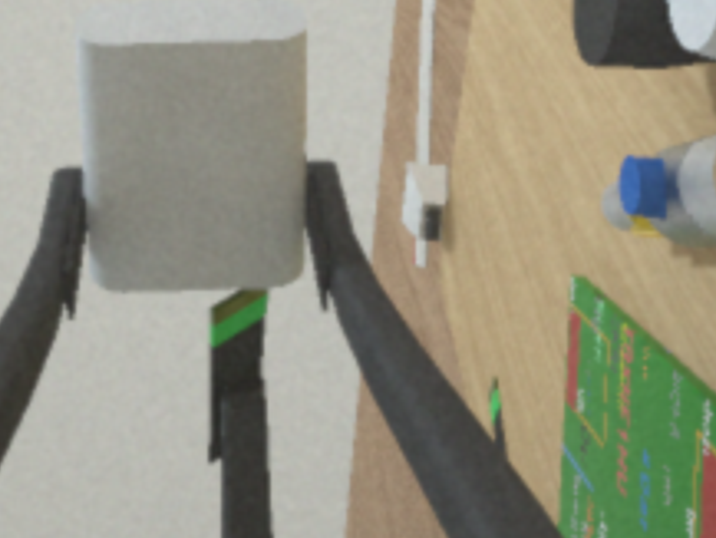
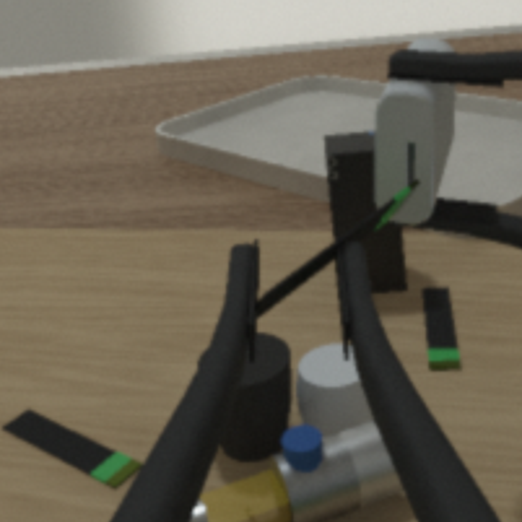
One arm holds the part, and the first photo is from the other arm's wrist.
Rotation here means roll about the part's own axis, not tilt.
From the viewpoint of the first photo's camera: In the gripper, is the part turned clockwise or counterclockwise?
counterclockwise
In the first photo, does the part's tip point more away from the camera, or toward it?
toward
